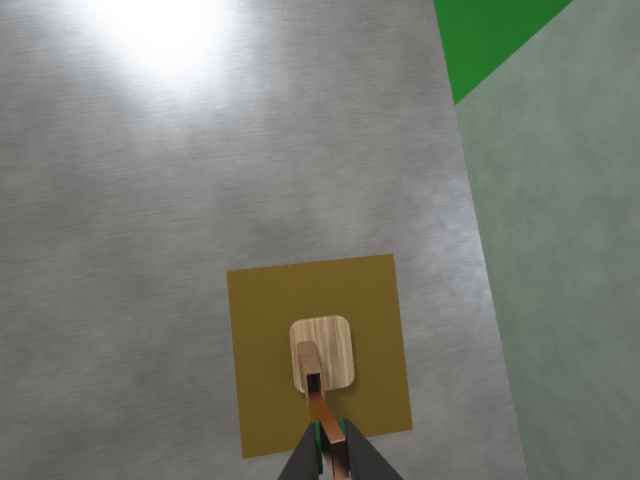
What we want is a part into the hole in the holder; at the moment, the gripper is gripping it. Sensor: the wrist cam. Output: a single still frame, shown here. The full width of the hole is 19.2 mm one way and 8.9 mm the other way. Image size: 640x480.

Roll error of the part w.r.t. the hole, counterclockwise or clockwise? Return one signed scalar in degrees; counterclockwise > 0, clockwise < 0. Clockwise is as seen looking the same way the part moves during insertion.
0

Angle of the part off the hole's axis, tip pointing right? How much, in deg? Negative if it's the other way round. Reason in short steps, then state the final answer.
Tip at [314, 406]
50 mm back along its center line: [336, 453]
If it were straight, that would be at [325, 455]
The difference has a component of 11.8 px right
At about 2.12 px/mm, that's 11.8 / 2.12 = 5.6 mm
Its back end leans asin(5.6 / 50) = 6° that way, so its tip points left
So: -6

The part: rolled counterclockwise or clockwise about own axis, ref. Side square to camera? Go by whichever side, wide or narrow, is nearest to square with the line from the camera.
Clockwise

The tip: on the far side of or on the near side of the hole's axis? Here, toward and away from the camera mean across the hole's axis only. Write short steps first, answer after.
Tip at [314, 406], hole at [314, 388]
Gap along the axis ≈ 8.5 mm
Pushed straight in, it lands at [313, 400]
Its miss has a component of 10.9 px to the far side
Scale that way ≈ 1.54 px/mm
Offset = 10.9 / 1.54 = 7.1 mm
So: Far side

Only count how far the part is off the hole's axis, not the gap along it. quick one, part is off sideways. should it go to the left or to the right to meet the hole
to the right
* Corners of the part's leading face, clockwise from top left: [308, 393], [318, 391], [321, 418], [311, 420]
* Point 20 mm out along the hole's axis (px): [317, 402]
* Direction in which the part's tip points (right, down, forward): [-0.23, 0.06, 0.97]
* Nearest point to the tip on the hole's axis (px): [315, 394]
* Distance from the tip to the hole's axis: 7.4 mm
